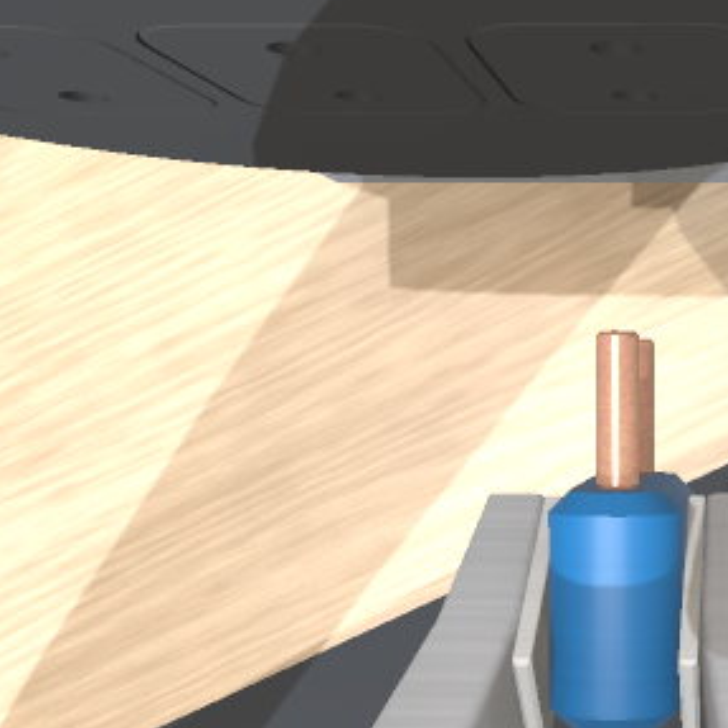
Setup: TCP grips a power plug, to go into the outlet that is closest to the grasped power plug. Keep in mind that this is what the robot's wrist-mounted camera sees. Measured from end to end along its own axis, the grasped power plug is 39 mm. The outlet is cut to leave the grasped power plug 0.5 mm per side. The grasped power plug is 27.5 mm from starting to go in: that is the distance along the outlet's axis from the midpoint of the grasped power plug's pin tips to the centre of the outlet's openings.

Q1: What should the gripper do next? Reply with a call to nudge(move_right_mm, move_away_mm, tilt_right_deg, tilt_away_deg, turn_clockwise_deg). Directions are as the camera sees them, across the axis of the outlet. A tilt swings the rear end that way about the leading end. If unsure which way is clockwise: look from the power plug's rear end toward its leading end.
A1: nudge(0.0, 0.0, 0, 0, 0)

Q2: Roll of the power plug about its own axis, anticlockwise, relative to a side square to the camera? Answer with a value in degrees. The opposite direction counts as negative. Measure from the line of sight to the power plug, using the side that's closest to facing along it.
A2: +6
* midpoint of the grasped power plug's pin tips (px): (627, 335)
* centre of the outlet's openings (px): (626, 73)
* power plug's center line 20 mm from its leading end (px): (627, 520)
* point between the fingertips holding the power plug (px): (629, 543)
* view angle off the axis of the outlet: 76°
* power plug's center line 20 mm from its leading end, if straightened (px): (628, 520)
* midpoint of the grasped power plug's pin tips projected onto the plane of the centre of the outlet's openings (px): (626, 74)
